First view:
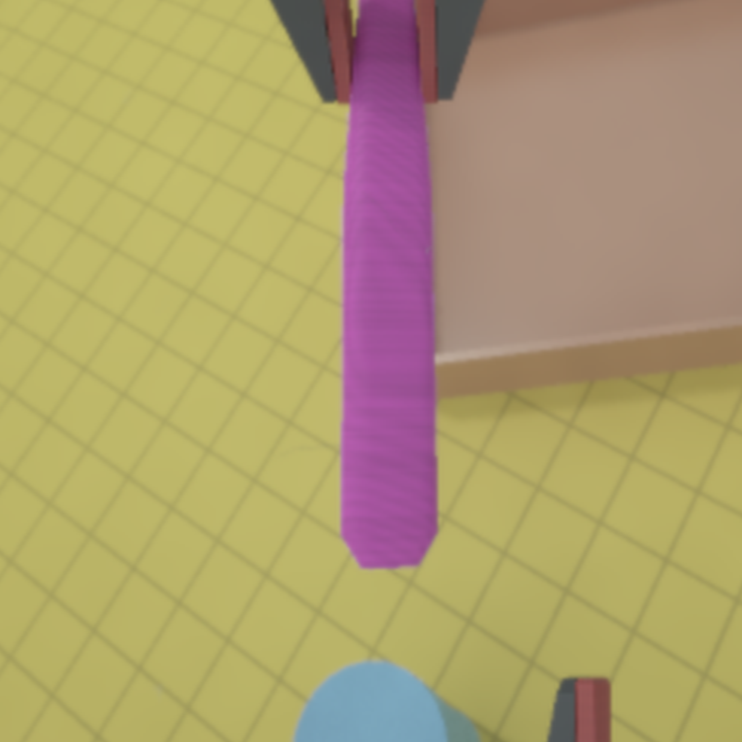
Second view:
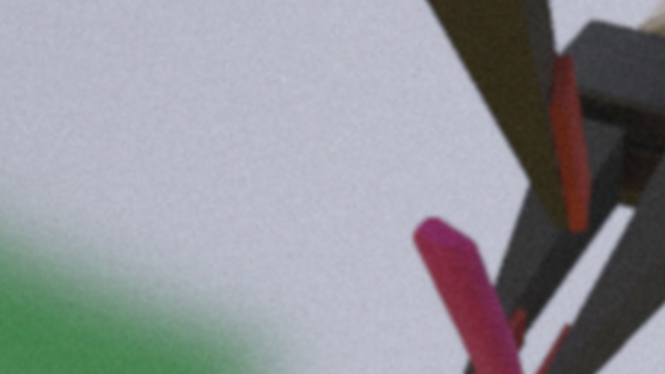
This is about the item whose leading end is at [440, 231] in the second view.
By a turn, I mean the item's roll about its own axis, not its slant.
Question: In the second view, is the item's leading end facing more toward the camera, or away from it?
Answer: Toward
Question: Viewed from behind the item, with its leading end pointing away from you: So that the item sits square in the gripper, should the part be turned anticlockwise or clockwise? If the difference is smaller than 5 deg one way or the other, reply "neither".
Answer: Clockwise
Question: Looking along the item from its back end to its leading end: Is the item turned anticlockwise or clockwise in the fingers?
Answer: Anticlockwise
